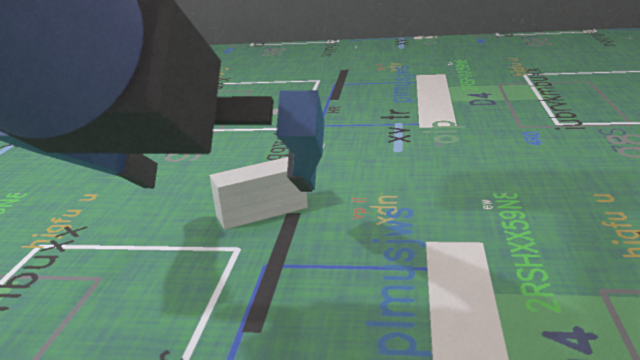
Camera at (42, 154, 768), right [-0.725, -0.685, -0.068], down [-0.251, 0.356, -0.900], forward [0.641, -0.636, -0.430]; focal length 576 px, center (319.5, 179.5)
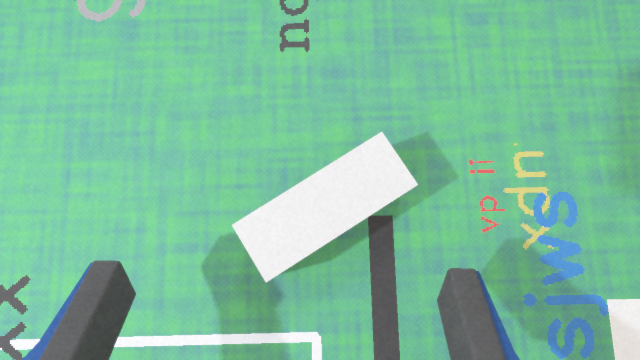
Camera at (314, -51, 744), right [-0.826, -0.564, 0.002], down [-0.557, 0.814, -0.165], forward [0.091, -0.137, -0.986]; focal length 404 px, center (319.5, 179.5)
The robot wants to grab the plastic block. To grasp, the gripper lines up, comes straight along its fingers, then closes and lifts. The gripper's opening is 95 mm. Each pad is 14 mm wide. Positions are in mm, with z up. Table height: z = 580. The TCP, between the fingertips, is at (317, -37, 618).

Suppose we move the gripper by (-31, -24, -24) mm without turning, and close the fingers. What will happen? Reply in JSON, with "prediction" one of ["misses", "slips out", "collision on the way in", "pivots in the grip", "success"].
{"prediction": "collision on the way in"}
